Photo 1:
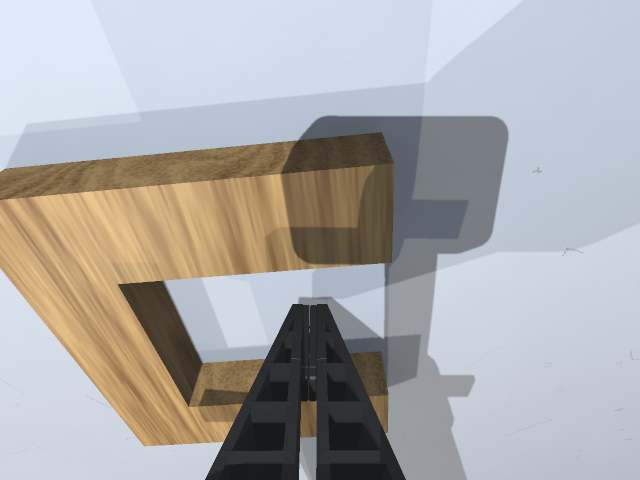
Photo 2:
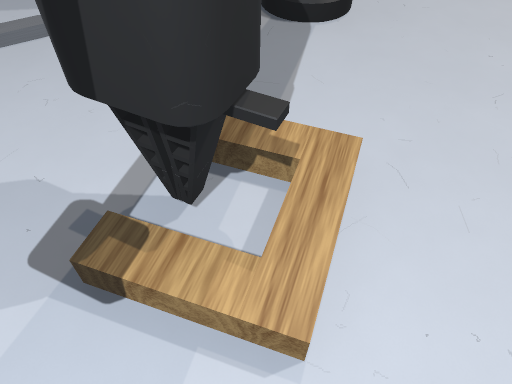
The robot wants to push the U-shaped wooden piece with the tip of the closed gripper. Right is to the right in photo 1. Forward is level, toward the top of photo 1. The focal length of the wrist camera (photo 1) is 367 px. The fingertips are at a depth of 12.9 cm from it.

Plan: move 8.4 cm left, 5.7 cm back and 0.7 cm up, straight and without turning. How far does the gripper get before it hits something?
About 4.9 cm

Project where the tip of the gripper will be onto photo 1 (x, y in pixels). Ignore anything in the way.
(115, 420)
